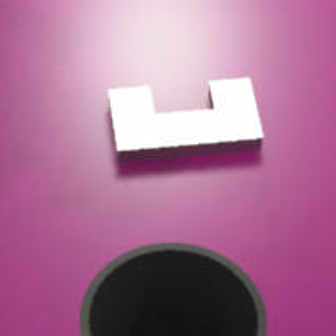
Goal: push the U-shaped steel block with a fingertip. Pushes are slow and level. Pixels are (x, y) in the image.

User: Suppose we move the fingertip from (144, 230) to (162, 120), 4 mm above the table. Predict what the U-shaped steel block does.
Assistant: It slides, and turns clockwise by about 35° (seen from above).
